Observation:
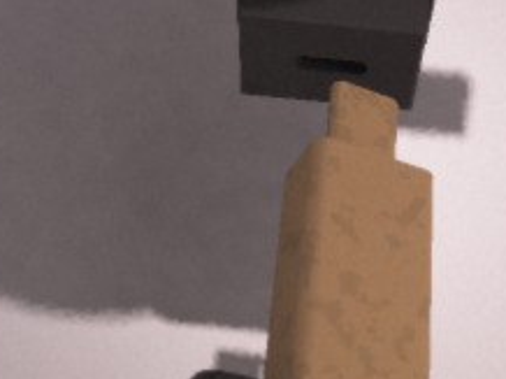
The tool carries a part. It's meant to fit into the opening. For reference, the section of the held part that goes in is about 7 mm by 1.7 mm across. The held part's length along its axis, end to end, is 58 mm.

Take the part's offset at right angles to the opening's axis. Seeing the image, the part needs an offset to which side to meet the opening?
The left

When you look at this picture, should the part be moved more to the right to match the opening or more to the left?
left

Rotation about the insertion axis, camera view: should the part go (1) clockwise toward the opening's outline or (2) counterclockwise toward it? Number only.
2

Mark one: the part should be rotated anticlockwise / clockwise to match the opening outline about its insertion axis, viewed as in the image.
anticlockwise

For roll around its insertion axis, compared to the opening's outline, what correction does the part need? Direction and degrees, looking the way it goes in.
Counterclockwise 21°
